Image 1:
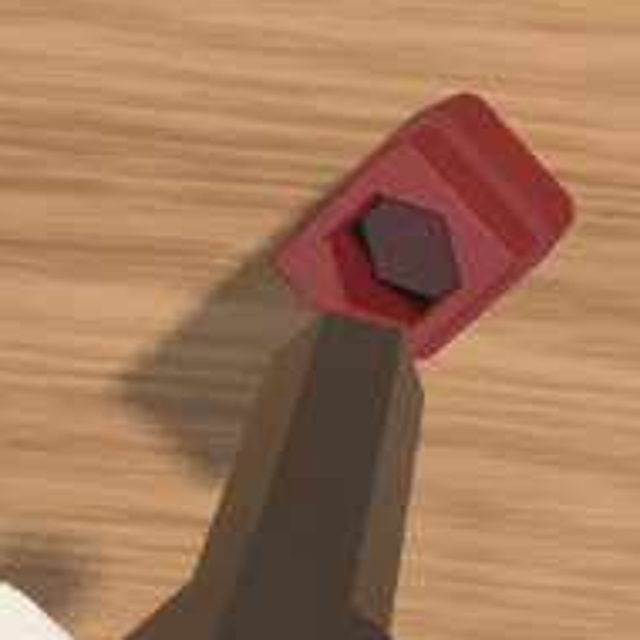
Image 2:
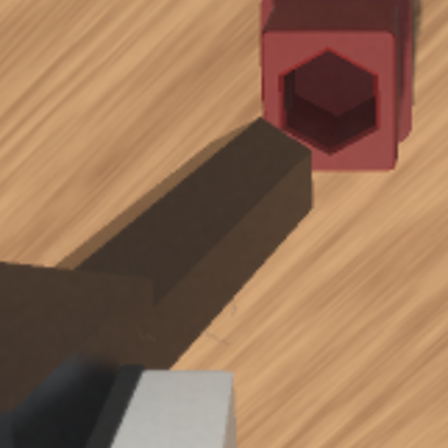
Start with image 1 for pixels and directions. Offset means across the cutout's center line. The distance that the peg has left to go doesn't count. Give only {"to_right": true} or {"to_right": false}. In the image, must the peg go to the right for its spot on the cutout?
{"to_right": false}
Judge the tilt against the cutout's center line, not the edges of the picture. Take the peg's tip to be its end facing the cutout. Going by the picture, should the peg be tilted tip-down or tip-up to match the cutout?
tip-down
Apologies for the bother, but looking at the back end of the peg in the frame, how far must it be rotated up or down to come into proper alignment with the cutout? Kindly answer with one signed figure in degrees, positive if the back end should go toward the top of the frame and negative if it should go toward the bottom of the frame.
+11°
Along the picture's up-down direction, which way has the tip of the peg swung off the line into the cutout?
Upward
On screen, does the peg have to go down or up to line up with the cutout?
Up
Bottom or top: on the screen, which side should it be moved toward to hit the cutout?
top
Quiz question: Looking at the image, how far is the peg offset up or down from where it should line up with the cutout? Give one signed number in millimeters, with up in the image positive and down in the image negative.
-5.0 mm
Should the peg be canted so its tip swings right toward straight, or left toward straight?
Right
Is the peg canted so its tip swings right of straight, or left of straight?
Left
